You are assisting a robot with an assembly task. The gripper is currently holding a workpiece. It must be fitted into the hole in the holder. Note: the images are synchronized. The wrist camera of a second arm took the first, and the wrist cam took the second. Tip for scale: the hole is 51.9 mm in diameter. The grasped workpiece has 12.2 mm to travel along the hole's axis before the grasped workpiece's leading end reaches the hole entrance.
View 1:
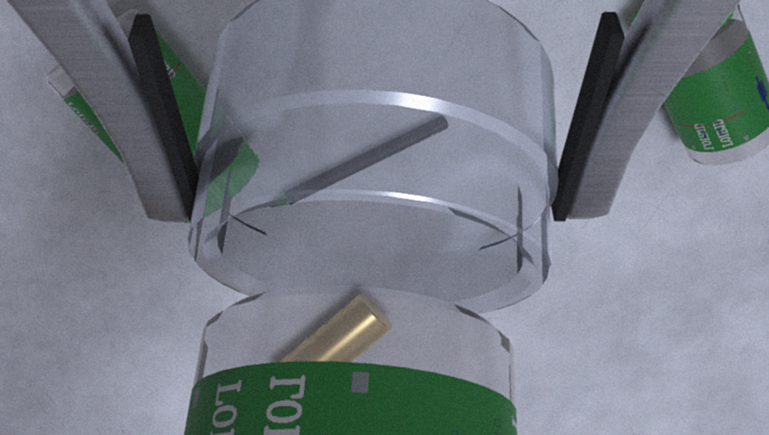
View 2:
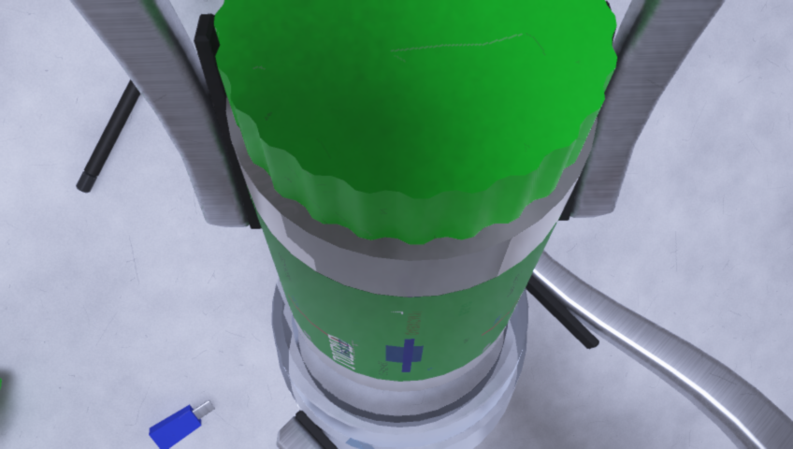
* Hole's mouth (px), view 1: (368, 271)
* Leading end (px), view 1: (359, 340)
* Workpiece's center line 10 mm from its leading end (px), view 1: (355, 401)
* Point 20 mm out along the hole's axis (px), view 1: (360, 388)
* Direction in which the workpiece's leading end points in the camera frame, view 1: [0.05, -0.88, 0.47]
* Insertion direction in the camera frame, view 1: [0.06, -0.91, 0.41]
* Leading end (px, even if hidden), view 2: (401, 281)
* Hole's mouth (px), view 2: (399, 304)
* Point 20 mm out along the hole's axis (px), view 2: (397, 268)
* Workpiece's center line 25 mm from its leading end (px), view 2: (403, 235)
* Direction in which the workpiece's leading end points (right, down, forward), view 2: [-0.02, 0.42, 0.91]
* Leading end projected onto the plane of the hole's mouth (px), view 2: (402, 302)
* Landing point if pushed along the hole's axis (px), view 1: (364, 270)
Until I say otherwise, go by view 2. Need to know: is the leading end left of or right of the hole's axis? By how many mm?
Right, 1 mm
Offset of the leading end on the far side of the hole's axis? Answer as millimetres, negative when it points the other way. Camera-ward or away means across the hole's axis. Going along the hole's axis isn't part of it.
0
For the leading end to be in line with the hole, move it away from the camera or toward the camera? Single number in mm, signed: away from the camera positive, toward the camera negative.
0
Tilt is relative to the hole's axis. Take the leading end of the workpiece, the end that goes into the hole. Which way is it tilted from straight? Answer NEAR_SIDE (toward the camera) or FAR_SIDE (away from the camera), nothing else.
FAR_SIDE
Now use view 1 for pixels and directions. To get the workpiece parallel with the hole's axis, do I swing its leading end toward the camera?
Yes
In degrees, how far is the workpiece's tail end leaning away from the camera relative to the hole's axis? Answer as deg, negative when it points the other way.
-4
